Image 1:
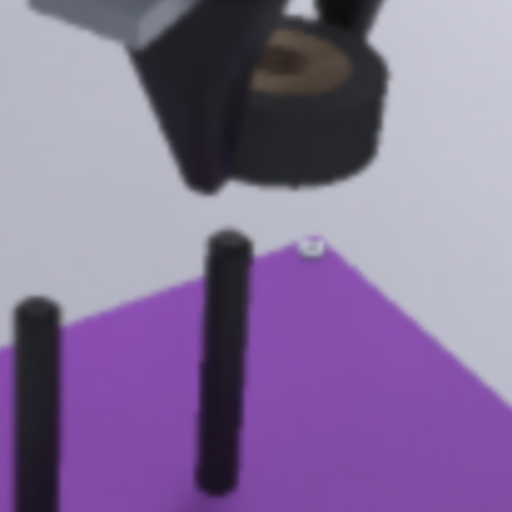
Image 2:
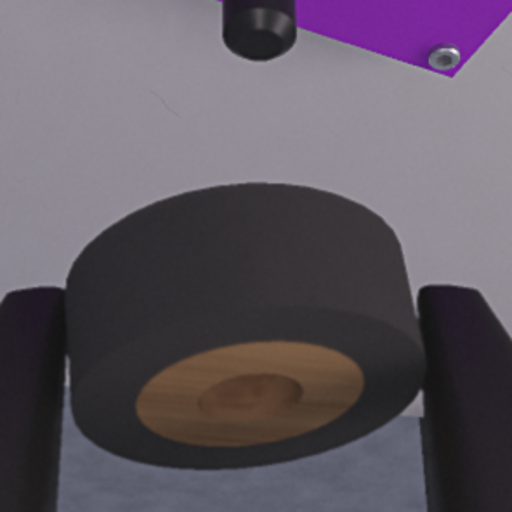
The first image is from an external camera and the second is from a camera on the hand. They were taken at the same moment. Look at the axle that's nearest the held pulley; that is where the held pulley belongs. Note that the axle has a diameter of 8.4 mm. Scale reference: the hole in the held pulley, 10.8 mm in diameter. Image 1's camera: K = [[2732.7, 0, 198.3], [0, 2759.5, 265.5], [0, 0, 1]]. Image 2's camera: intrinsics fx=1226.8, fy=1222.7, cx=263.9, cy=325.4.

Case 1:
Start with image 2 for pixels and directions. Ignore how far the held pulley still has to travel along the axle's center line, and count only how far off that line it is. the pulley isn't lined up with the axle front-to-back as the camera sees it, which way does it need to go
forward, toward the camera
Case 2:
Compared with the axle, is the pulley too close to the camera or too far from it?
Too far
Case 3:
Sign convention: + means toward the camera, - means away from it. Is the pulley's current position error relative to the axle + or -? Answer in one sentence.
The error is -.
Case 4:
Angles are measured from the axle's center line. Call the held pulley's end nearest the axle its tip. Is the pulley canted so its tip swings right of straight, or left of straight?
Left
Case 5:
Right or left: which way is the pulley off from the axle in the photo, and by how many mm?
Left, 3.2 mm
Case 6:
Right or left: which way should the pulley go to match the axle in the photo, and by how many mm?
Right, 3.2 mm
